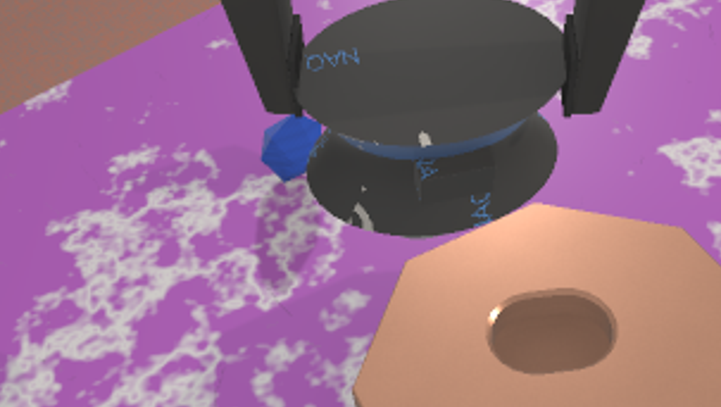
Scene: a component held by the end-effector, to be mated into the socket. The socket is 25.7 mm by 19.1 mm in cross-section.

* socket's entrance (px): (551, 329)
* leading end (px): (433, 200)
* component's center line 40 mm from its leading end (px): (433, 64)
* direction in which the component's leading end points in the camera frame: [0.00, 0.68, 0.73]
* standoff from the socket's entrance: 27.1 mm
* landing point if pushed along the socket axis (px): (442, 285)

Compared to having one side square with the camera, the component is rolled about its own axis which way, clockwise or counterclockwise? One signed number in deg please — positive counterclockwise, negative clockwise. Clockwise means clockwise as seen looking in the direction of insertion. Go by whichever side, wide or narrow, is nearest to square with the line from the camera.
14

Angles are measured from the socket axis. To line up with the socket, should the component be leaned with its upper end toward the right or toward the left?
Its upper end should be leaned toward the left.

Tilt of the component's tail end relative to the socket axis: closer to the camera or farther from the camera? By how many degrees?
closer, 8°

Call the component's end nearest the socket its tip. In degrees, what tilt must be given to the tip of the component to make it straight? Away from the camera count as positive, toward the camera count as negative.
-8°

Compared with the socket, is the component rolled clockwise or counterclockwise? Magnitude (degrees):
counterclockwise, 8°

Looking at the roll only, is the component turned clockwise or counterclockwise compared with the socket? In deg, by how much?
counterclockwise, 8°

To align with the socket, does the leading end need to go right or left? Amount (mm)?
right, 22.9 mm

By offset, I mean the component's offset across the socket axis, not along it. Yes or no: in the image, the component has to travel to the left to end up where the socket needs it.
No

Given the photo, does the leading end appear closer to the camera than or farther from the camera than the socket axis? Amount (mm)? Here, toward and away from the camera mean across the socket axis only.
farther, 13.0 mm

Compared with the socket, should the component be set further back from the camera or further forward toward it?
Further forward

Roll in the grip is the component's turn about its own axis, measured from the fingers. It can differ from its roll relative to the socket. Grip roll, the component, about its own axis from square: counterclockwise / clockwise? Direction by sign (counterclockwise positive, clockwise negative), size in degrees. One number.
14
